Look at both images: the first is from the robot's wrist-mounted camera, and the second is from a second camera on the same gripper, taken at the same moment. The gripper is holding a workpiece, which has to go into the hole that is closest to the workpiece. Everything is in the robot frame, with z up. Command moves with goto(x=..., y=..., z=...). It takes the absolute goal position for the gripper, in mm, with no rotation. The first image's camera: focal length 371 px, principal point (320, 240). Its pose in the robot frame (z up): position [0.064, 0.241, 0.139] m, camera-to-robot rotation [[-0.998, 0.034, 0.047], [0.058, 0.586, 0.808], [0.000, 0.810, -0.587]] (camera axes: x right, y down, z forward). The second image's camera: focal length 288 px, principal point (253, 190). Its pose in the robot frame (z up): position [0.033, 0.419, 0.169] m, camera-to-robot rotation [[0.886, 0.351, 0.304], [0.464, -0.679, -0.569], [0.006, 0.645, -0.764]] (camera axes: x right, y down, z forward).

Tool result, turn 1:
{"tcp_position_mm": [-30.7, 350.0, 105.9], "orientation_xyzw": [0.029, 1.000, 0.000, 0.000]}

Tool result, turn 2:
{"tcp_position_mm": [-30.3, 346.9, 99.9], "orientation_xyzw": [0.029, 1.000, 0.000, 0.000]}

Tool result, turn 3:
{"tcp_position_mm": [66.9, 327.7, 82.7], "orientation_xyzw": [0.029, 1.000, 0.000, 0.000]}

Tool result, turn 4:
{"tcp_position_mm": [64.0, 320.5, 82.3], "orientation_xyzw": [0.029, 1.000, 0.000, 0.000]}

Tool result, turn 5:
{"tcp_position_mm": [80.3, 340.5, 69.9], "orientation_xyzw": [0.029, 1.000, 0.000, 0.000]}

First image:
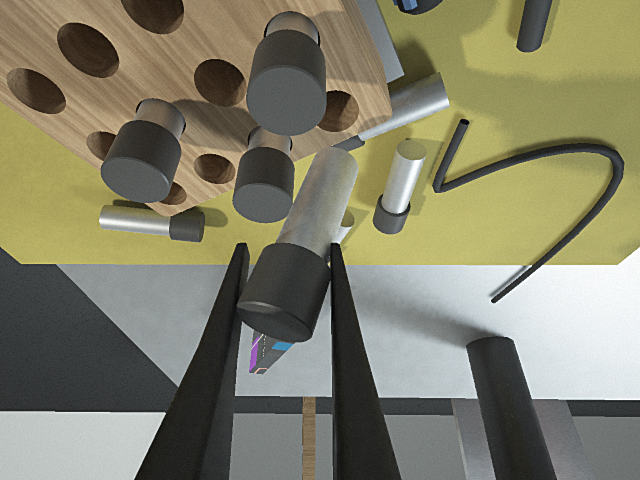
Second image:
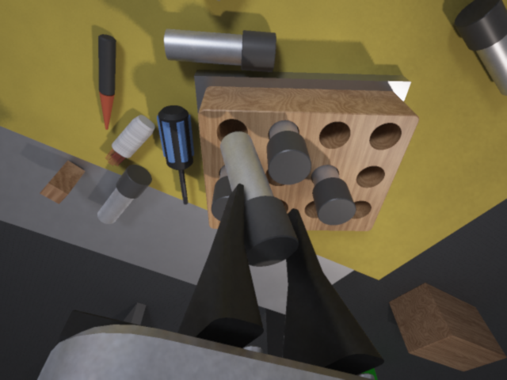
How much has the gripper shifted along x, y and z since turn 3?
[13.4, 12.8, -12.8]
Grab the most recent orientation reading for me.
[0.029, 1.000, 0.000, 0.000]
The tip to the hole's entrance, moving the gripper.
goto(x=79.9, y=333.4, z=45.8)
